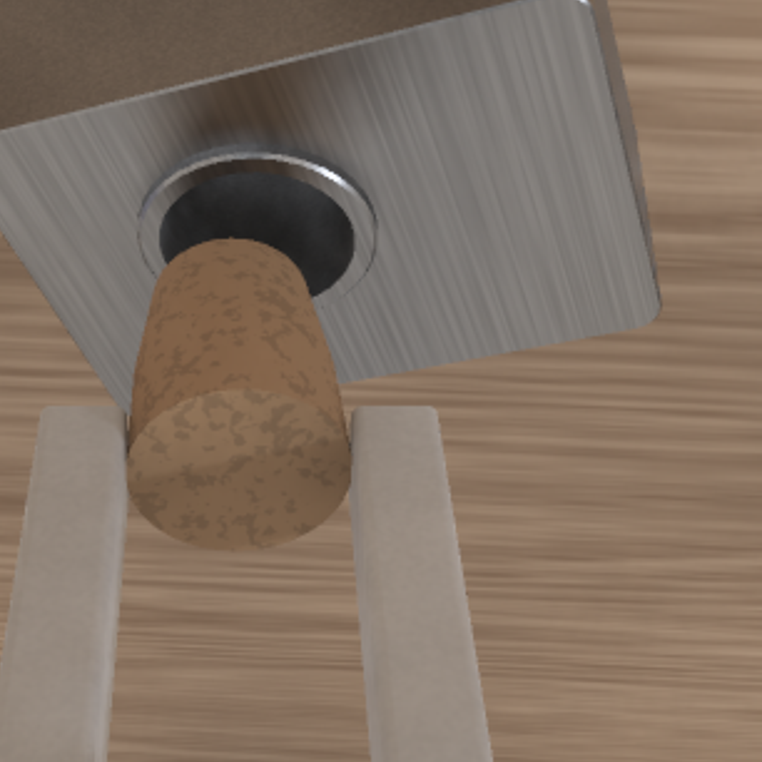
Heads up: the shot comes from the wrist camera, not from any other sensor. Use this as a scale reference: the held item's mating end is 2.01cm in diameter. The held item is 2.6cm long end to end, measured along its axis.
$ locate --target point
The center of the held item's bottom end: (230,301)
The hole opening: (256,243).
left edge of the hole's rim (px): (159,238)
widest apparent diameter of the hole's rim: 196 px
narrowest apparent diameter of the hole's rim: 135 px
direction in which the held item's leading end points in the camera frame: [-0.04, -0.68, 0.73]
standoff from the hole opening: 8 mm
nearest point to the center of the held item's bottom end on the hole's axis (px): (254,296)
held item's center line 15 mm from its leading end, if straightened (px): (223,414)
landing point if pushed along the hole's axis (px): (233,248)

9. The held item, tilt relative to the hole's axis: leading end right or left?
left

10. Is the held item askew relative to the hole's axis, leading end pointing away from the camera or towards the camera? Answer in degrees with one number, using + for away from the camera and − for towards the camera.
10

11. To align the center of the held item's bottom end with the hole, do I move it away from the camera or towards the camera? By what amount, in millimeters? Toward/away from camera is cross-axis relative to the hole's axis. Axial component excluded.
1 mm towards

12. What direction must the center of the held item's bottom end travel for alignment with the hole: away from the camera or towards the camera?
towards

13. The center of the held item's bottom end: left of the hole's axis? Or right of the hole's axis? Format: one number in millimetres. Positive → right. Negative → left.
-2

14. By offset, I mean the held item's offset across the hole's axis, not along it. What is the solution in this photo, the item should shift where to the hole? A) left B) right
B
